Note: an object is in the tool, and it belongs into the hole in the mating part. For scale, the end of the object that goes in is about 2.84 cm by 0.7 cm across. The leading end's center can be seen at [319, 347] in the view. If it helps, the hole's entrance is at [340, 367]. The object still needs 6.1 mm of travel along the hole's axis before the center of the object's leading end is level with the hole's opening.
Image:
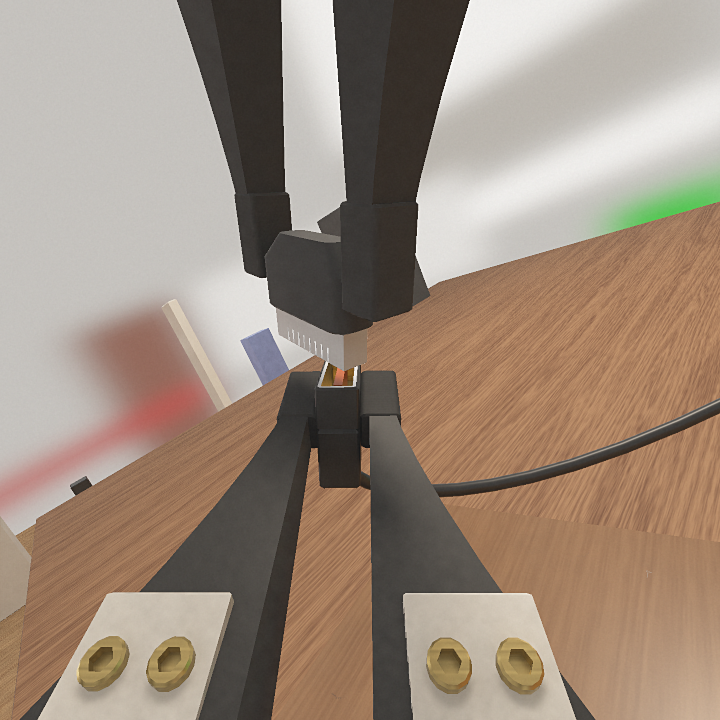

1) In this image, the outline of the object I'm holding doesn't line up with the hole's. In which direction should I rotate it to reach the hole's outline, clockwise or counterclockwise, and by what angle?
Clockwise, 42°.
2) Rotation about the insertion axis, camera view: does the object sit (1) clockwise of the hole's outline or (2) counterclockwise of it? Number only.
2
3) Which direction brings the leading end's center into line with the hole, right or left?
Right
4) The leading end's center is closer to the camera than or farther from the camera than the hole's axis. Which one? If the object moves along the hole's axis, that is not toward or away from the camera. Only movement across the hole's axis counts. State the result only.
Closer
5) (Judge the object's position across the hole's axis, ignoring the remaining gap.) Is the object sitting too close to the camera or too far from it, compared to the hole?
Too close
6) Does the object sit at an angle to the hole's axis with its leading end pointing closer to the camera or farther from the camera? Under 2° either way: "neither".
Farther
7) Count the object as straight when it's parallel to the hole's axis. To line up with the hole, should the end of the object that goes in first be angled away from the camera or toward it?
toward
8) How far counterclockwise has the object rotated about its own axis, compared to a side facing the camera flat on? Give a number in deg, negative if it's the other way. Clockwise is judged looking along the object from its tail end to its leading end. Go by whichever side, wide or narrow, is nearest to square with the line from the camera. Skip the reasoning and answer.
+34
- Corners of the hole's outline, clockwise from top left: [331, 352], [356, 352], [352, 386], [320, 386]
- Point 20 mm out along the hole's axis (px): [338, 290]
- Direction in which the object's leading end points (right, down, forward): [0.00, 0.90, 0.44]
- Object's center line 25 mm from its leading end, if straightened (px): [314, 243]
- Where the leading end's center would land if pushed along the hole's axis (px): [320, 371]
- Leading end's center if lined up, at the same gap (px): [340, 344]
